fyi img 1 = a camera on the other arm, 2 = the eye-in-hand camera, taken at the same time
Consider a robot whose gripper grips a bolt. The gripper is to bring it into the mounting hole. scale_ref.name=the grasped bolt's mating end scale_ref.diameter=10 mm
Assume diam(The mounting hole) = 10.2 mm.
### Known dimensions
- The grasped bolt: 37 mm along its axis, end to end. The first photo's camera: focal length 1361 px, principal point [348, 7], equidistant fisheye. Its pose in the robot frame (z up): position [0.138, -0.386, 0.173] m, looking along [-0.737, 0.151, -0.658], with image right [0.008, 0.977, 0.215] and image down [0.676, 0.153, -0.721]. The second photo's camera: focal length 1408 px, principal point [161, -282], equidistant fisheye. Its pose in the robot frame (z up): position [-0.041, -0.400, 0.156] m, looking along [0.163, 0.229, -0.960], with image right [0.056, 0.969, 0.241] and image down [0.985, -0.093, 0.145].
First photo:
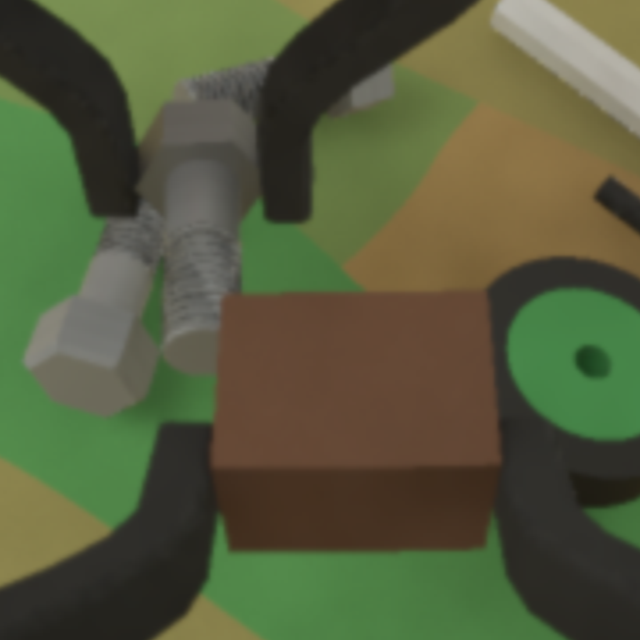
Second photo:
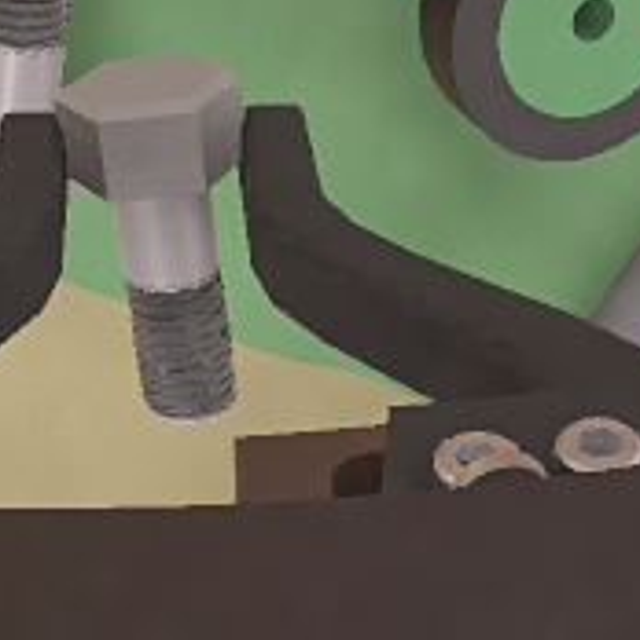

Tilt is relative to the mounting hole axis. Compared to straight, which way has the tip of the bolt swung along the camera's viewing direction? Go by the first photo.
Toward the camera
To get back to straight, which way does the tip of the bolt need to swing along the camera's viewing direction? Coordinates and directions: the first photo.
Away from the camera
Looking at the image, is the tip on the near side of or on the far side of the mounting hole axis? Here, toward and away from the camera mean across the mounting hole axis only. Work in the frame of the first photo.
Far side
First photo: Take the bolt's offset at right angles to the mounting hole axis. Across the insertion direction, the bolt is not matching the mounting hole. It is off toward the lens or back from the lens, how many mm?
Back from the lens, 12 mm.
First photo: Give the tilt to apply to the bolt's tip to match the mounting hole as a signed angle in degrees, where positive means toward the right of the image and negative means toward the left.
-4°
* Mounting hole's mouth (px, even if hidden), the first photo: [359, 339]
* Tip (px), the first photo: [202, 353]
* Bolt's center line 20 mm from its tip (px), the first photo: [202, 229]
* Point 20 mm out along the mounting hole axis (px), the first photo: [358, 196]
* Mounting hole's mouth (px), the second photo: [380, 482]
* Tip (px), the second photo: [191, 399]
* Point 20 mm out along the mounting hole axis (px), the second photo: [385, 327]
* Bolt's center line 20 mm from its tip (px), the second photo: [167, 235]
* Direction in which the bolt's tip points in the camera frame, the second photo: [0.13, 0.99, 0.09]
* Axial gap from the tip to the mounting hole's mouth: 5 mm
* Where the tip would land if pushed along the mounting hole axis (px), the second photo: [193, 434]
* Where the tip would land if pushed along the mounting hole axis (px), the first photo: [200, 388]
